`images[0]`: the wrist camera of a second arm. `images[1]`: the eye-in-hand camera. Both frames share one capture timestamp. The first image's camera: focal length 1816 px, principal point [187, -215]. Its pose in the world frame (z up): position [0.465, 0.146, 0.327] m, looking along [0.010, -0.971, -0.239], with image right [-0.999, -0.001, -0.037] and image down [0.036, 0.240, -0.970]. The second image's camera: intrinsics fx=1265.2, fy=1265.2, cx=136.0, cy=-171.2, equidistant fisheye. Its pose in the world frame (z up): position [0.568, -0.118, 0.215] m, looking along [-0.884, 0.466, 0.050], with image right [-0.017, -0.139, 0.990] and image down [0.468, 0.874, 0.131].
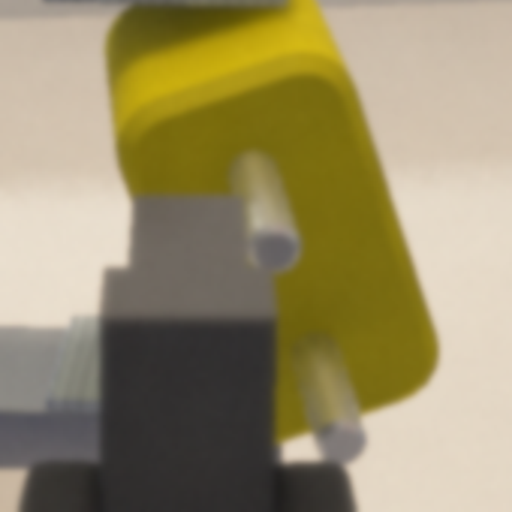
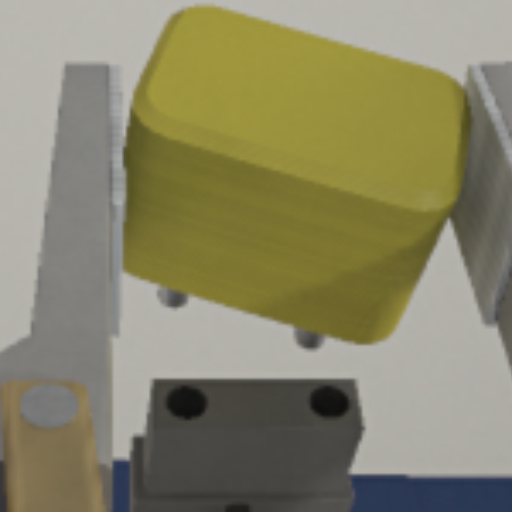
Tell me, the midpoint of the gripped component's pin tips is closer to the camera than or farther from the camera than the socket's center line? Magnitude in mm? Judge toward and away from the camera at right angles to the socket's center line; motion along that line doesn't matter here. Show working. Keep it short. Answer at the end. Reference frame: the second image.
The second image: tip at [240, 318], socket at [258, 402]
The first image: tip at [309, 350], socket at [187, 357]
Let g be the gap along the axis, d the offset away from the second image's camera, and s the offset to the right in the second image
s ≈ -4.7 mm
In the second image it looks 10.7 mm out along the axis: 0.6 g + 0.8 d + 0.02 s = 10.7
In the first image it looks 10.0 mm across the axis (right is positive): 0.97 d - 0.25 s = 10.0
Solving: g = 5.9 mm, d = 9.1 mm
Answer: Farther, 9.1 mm
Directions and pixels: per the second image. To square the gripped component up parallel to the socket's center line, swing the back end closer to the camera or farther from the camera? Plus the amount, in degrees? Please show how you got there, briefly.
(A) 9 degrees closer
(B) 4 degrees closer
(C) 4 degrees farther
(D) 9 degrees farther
If it were straight, the gripped component would be seen about 41° from end-on
It's seen about 37° from end-on
Its back end leans 41 - 37 = 4° closer to the camera, so its tip points farther from the camera
Answer: C
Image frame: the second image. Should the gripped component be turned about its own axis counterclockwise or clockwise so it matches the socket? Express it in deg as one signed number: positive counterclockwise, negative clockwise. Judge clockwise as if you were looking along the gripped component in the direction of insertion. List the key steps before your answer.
Across its tip, its midline runs from [157, 292] to [323, 343]
Matched to the socket, that would run from [154, 314] to [324, 321]
So it's rolled about 18° clockwise
Answer: 18
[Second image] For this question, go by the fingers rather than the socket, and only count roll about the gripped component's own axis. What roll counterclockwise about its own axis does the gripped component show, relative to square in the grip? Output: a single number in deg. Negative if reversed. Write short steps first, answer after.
Across its tip, its midline runs from [157, 292] to [323, 343]
Square in the fingers, that would run from [154, 314] to [324, 320]
So it's rolled about 19° clockwise
Answer: -19
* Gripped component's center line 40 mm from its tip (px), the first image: [250, 148]
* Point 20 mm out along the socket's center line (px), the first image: [187, 250]
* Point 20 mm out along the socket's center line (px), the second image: [281, 307]
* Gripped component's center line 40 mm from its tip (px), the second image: [305, 115]
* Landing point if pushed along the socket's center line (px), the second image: [235, 344]
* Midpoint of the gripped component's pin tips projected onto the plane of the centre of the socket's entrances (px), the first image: [313, 385]
